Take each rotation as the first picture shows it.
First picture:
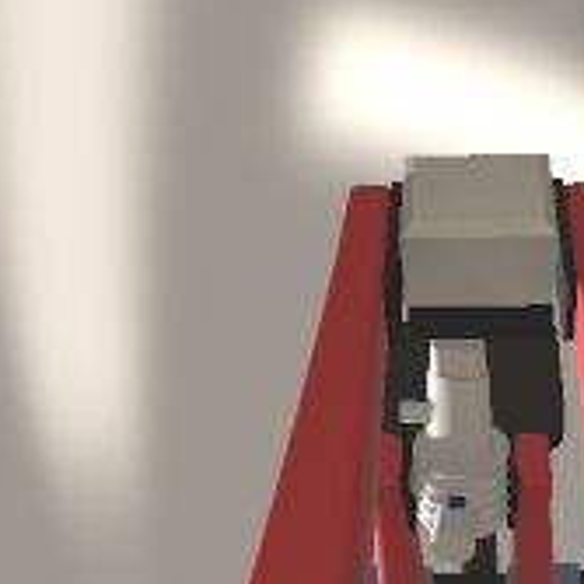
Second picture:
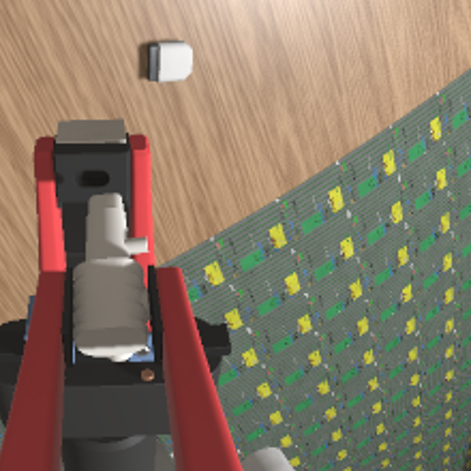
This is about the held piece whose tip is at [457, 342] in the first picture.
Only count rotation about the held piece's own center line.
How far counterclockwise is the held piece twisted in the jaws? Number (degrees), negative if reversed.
-6.9
